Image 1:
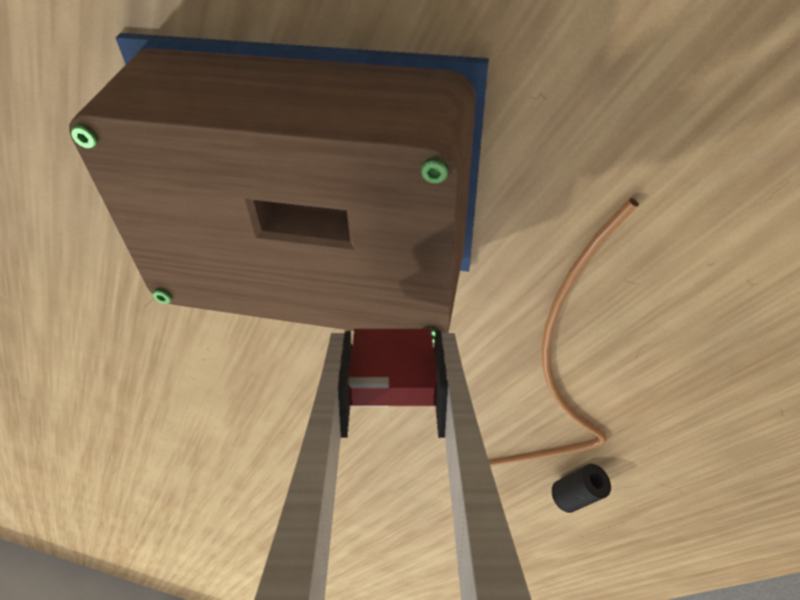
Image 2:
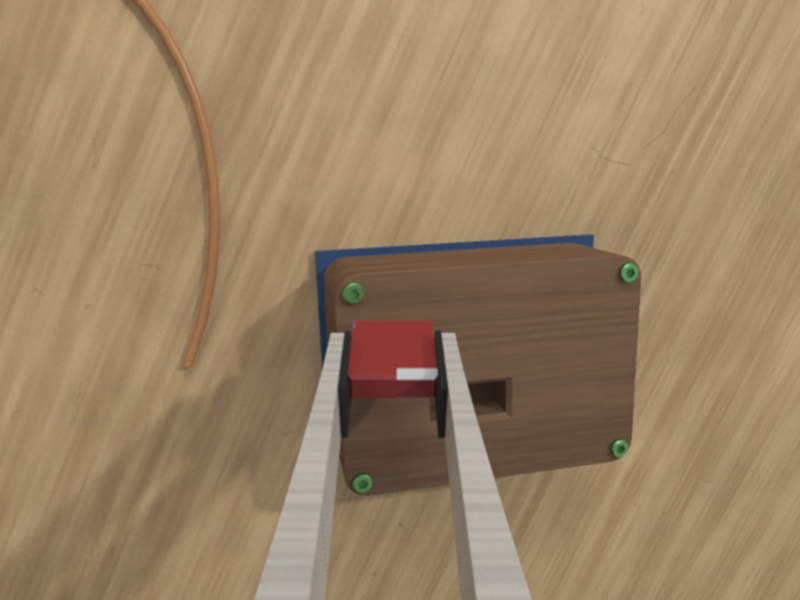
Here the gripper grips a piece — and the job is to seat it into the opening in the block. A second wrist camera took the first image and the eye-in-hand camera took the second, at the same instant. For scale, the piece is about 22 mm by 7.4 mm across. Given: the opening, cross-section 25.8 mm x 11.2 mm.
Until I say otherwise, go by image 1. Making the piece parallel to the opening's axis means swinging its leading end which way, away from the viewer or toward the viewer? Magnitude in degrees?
21° toward
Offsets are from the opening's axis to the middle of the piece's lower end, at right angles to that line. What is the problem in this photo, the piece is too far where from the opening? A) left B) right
B
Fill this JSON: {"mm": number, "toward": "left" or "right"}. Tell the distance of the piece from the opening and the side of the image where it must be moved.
{"mm": 34, "toward": "left"}
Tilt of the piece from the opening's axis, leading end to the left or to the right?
left
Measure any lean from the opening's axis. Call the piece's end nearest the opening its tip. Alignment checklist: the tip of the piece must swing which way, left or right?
right
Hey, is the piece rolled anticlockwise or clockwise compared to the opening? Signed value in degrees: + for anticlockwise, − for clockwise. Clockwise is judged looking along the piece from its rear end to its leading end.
0
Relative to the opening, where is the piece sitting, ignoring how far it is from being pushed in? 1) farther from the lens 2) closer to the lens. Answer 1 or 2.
1
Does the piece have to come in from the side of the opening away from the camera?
Yes
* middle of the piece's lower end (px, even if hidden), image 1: (392, 337)
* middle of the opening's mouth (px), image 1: (300, 224)
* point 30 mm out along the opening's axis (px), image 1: (262, 309)
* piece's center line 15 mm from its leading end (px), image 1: (392, 369)
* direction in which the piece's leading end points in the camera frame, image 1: [0.00, -0.51, 0.86]
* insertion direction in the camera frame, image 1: [0.20, -0.74, 0.64]
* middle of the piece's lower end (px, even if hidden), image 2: (392, 329)
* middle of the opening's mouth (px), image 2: (469, 402)
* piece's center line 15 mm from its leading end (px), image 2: (392, 361)
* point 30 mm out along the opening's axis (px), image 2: (505, 443)
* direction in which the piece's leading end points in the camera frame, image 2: [0.00, -0.51, 0.86]
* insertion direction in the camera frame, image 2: [-0.20, -0.21, 0.96]
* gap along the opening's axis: 11 mm
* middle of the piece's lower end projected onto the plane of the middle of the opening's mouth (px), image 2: (385, 320)
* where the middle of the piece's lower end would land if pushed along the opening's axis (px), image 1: (400, 308)
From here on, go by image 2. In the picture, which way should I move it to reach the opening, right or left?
right
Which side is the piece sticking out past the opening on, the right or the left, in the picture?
left
